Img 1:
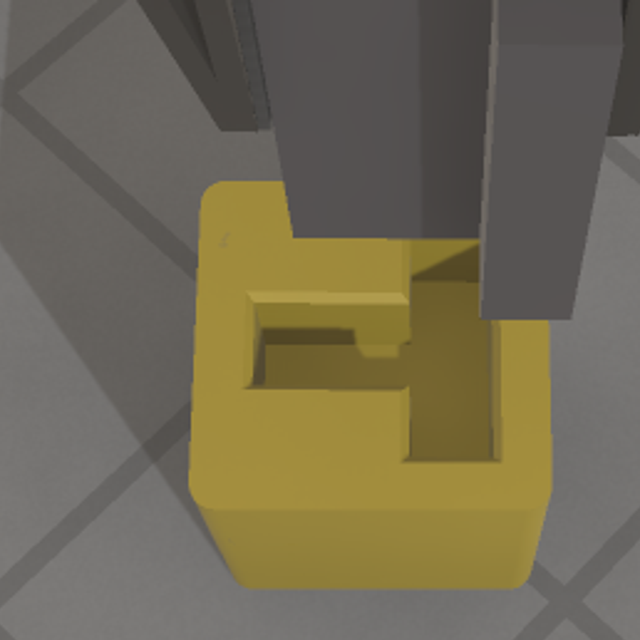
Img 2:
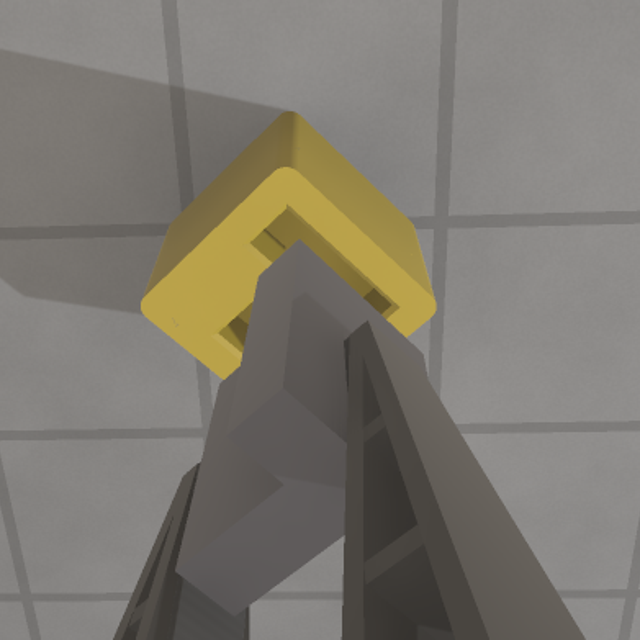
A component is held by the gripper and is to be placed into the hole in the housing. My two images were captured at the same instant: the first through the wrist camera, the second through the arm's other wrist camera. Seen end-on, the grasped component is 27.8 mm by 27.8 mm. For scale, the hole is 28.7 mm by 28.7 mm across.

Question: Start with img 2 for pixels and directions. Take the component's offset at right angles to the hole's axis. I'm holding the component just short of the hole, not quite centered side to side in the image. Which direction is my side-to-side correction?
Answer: Leftward.
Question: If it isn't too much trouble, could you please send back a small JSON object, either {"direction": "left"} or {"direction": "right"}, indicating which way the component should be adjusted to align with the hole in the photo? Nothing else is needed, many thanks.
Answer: {"direction": "left"}
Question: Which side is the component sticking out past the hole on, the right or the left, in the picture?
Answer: right
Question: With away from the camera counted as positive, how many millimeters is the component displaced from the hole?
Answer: -7.4 mm
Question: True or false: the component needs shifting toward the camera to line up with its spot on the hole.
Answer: False
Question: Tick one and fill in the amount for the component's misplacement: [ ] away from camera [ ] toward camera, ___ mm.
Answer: Toward camera, 7.4 mm
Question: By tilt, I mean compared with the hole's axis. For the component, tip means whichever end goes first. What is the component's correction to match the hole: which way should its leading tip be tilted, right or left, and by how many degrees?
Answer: Left, 2 degrees
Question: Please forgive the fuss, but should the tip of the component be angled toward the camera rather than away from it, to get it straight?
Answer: Yes
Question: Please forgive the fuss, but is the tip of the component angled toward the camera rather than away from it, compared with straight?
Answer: No
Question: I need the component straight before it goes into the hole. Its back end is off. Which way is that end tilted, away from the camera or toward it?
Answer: Toward the camera.
